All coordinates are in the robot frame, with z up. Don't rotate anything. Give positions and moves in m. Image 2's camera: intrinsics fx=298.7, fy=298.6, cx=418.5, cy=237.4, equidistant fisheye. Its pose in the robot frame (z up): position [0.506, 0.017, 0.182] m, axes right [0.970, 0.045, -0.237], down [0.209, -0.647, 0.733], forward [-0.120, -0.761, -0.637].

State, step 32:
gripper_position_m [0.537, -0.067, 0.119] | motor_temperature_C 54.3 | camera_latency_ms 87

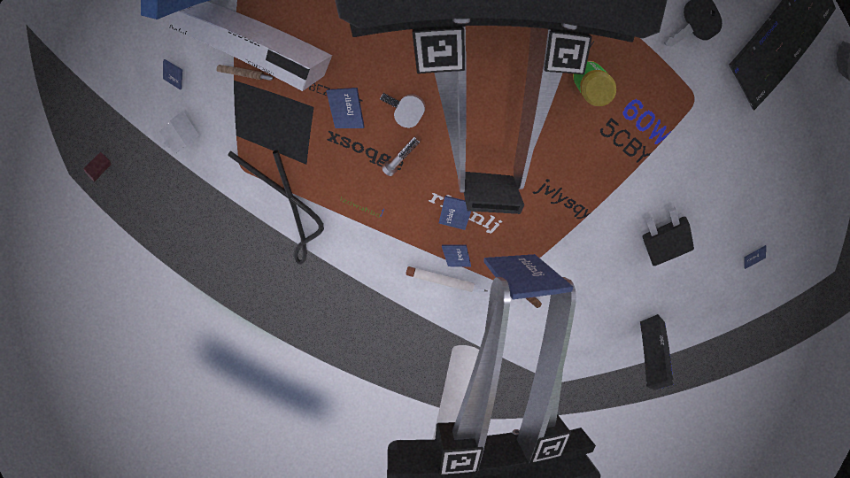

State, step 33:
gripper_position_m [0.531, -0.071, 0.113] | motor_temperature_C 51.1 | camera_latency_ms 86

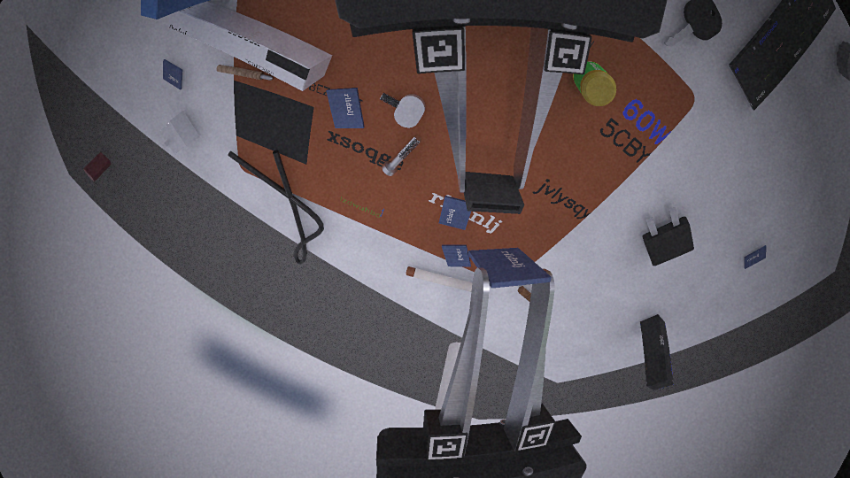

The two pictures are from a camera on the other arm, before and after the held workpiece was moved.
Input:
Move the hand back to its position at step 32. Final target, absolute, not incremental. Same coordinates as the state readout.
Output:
[0.537, -0.067, 0.119]
